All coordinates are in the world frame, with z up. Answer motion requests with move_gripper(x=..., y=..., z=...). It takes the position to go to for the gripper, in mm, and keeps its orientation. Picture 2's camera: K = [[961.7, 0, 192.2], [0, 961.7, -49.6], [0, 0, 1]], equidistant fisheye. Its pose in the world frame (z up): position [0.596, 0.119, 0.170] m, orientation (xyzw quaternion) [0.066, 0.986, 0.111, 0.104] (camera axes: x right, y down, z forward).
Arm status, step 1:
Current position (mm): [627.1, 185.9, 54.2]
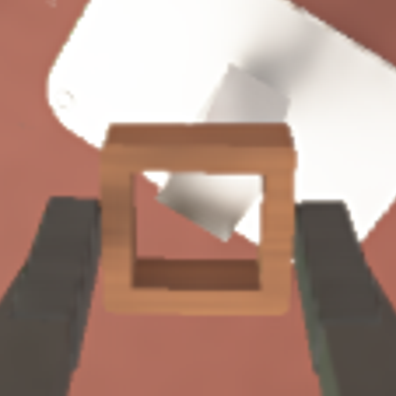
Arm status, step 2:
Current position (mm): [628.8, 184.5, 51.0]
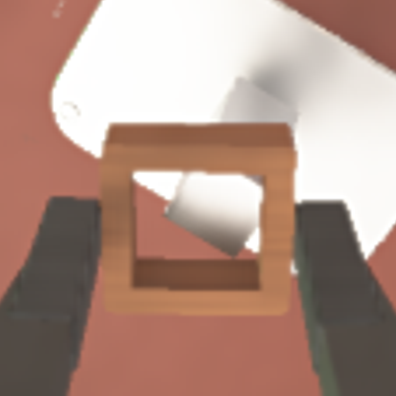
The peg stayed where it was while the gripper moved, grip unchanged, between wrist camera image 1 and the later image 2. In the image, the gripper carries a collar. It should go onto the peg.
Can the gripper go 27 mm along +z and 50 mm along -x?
move_gripper(x=578.8, y=184.5, z=78.0)

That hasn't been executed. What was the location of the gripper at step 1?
[627.1, 185.9, 54.2]
